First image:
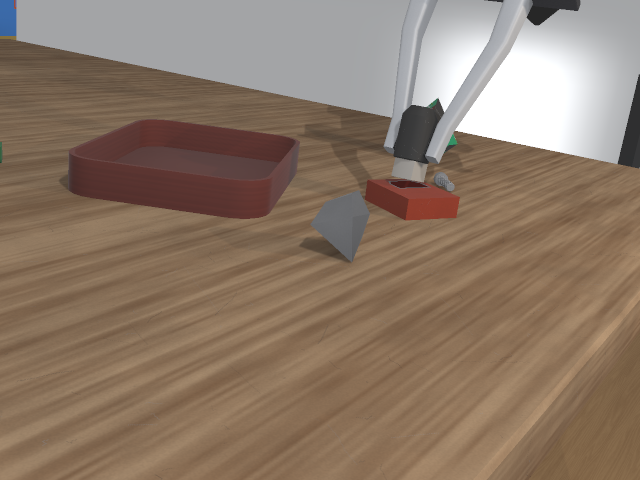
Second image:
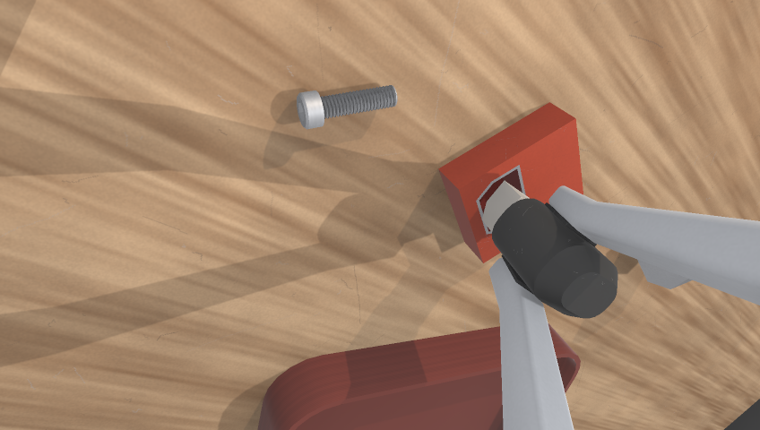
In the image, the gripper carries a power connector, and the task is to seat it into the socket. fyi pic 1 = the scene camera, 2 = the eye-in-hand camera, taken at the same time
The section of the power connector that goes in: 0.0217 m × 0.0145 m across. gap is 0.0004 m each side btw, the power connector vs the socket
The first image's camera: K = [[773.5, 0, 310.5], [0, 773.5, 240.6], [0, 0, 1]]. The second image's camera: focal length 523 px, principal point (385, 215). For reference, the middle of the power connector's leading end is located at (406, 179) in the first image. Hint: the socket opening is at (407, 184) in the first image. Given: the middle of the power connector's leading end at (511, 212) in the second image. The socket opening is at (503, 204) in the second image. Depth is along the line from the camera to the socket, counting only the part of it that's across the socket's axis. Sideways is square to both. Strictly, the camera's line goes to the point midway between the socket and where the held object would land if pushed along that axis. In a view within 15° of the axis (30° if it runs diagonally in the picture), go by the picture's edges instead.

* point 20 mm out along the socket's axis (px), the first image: (412, 152)
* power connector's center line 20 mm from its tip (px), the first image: (413, 147)
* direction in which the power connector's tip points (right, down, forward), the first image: [-0.21, 0.97, 0.12]
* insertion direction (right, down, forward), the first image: [-0.11, 0.95, 0.30]
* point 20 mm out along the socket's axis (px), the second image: (540, 240)
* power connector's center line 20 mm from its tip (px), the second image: (541, 244)
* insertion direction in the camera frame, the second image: [-0.41, -0.55, 0.73]
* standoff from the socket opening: 3 mm
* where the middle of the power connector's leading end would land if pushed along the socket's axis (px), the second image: (505, 206)
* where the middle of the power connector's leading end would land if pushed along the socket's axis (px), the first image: (405, 184)

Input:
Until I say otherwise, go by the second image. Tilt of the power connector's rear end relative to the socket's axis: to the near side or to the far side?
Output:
near side

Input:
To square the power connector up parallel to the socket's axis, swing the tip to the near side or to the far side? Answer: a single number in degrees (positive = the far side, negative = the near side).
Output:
-12

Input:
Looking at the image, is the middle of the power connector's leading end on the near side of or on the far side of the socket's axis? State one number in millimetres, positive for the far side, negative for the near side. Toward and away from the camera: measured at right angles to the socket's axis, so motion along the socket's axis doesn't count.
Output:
2

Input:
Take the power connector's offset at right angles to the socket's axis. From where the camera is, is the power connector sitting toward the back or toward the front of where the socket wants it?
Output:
back

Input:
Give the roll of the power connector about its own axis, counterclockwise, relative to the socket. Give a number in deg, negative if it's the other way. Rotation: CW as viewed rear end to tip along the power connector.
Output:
29
